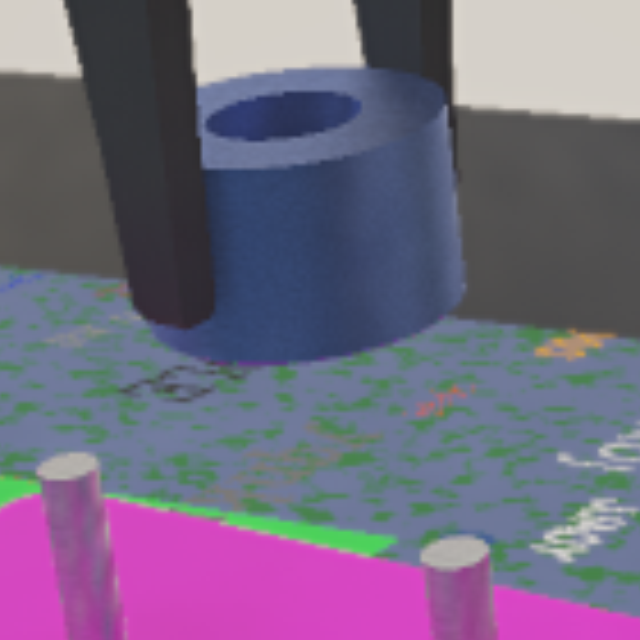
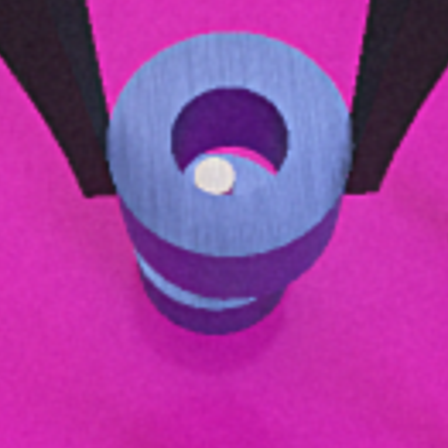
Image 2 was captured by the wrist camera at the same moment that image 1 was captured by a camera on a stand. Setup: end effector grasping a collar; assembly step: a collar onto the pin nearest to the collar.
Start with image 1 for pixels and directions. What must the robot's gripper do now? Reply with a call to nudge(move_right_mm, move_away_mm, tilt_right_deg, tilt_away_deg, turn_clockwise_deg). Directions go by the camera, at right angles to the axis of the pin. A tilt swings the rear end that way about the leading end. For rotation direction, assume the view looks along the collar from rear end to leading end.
nudge(12.0, -8.1, -1, -1, 0)
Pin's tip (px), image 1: [454, 552]
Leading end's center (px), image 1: [307, 302]
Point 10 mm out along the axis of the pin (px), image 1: [444, 466]
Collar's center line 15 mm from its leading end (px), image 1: [289, 166]
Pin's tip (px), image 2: [214, 176]
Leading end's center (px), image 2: [230, 195]
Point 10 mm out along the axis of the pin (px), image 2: [214, 153]
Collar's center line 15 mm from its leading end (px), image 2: [229, 156]
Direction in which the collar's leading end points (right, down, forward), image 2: [0.04, 0.36, 0.93]
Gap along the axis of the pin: 26.9 mm
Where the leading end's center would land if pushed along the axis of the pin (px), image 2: [228, 252]
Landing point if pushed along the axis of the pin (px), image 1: [338, 532]
